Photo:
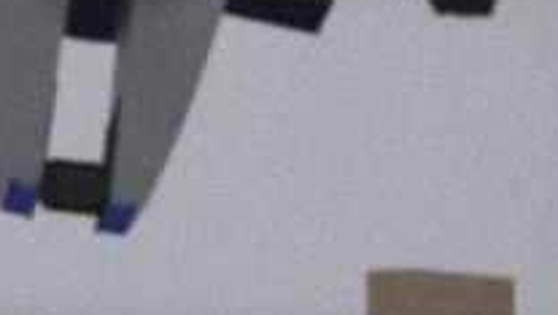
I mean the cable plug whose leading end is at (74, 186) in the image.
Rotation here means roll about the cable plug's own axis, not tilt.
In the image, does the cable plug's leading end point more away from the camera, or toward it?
toward
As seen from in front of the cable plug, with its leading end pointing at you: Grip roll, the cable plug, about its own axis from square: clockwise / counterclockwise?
counterclockwise
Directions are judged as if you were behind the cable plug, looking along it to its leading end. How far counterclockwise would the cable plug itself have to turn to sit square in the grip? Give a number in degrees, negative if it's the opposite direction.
+5
